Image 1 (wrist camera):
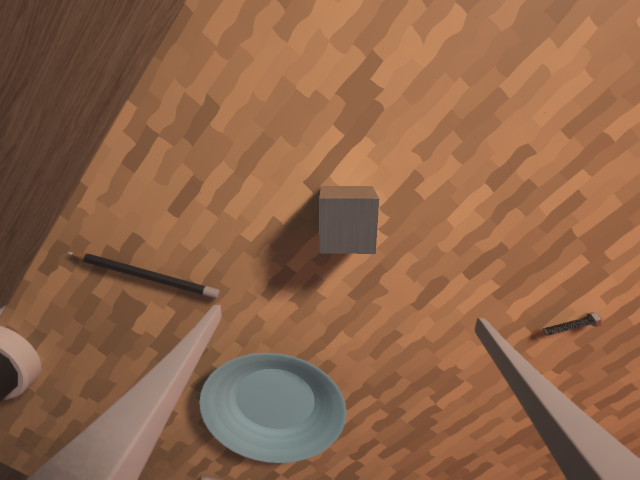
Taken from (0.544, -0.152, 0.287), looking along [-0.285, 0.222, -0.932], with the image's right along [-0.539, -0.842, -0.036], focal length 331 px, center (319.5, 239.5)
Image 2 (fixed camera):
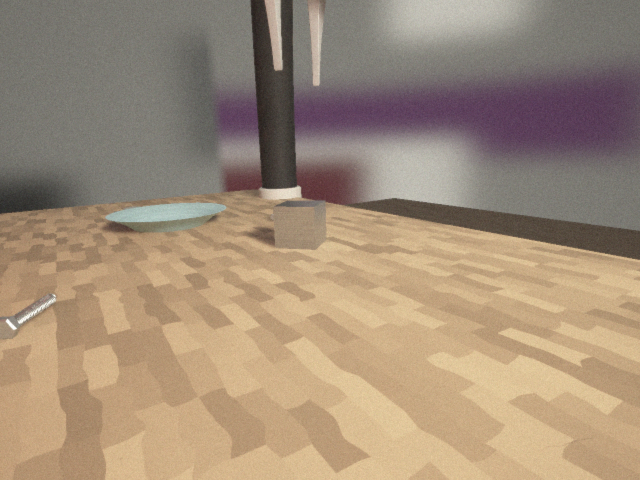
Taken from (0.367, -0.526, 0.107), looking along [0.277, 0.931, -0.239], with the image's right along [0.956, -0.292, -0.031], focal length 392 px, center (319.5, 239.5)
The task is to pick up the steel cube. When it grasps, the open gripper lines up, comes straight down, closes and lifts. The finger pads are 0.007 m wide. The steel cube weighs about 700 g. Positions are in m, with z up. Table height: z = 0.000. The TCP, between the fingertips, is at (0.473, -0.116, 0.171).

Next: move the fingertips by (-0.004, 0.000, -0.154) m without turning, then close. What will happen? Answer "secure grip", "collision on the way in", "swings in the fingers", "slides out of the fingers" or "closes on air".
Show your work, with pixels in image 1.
Open fingertips: (281, 213) and (405, 219)
Their height above the table: 0.017 m
Way in: clear.
The fingers overlap it by 0.028 m from their tips.
Width at the pads: 0.044 m
Once gripped, the pads press on it head-on.
Weight: about 700 g
Center of mass: (347, 218), 0.001 m horizontally from the middle of where it's gripped
The pads can hold that.
Answer: secure grip
